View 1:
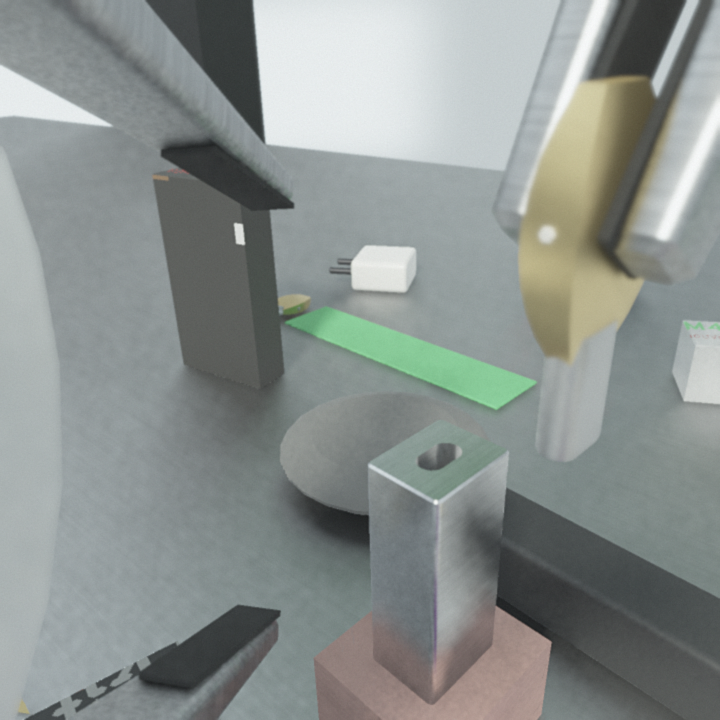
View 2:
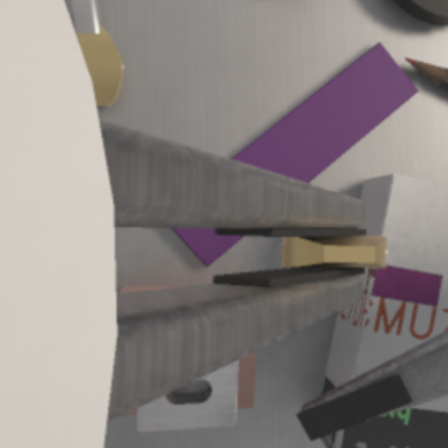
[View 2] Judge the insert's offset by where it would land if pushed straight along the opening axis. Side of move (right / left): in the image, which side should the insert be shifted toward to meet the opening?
Left

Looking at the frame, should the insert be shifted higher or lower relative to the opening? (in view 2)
Lower
